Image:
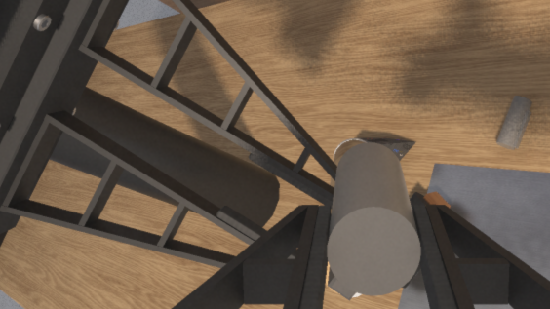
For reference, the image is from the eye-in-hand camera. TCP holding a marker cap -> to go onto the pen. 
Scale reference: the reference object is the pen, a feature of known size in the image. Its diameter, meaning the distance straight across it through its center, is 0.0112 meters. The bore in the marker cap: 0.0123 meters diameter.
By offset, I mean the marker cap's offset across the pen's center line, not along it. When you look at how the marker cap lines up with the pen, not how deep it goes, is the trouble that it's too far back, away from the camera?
No
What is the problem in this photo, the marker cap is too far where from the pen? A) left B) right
B
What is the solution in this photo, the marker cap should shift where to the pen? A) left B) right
A
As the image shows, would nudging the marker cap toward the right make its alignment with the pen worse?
Yes
